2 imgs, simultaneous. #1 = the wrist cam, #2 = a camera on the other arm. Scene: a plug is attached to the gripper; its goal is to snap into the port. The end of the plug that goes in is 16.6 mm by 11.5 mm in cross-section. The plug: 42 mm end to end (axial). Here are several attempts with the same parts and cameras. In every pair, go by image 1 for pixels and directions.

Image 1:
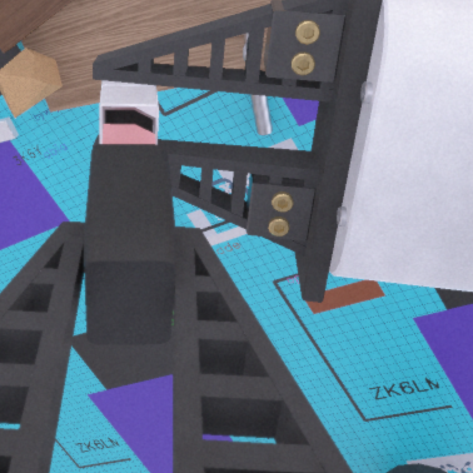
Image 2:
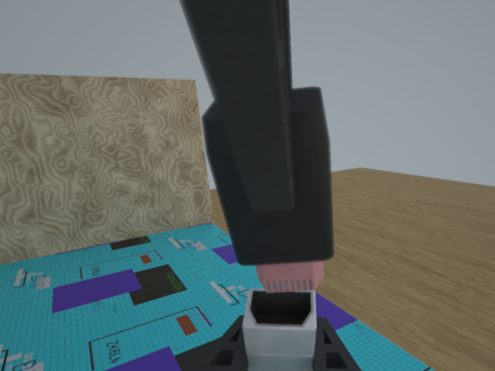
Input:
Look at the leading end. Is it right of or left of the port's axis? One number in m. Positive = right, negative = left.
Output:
+0.0001
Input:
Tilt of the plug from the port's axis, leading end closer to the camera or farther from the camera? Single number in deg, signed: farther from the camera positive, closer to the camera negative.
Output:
-7
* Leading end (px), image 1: (128, 154)
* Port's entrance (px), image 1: (128, 140)
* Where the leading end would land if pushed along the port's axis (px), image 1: (128, 130)

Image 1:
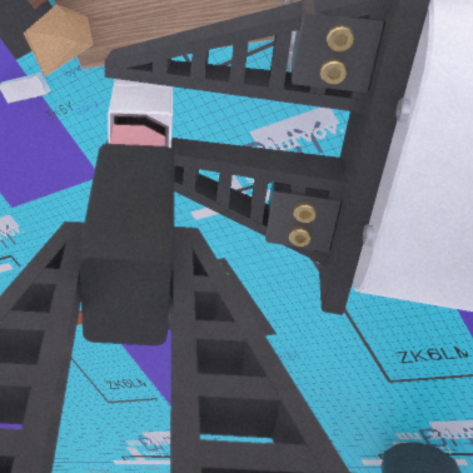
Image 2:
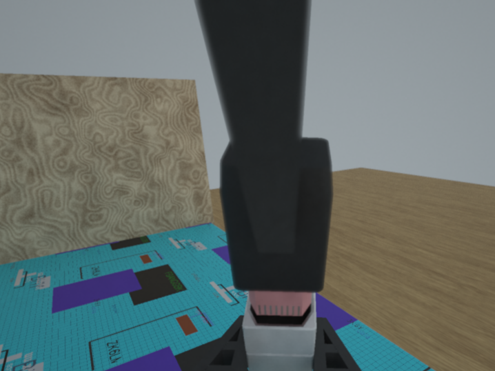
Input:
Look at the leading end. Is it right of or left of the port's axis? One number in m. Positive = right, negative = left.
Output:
0.0000
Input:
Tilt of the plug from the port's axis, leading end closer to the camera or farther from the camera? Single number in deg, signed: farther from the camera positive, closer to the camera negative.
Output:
0
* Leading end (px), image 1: (138, 156)
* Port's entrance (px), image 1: (139, 148)
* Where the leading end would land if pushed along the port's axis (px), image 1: (139, 148)

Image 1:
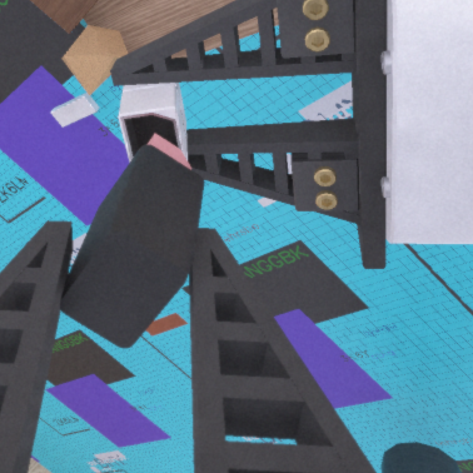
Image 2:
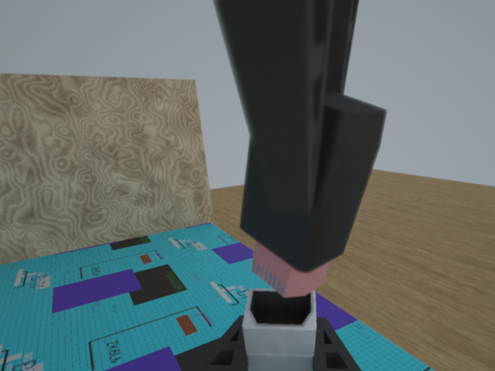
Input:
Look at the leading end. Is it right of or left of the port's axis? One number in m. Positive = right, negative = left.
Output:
+0.0011
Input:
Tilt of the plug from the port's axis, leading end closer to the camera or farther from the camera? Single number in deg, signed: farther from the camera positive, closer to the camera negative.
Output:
+9
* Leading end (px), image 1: (157, 173)
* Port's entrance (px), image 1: (153, 144)
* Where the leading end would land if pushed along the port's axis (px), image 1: (158, 140)
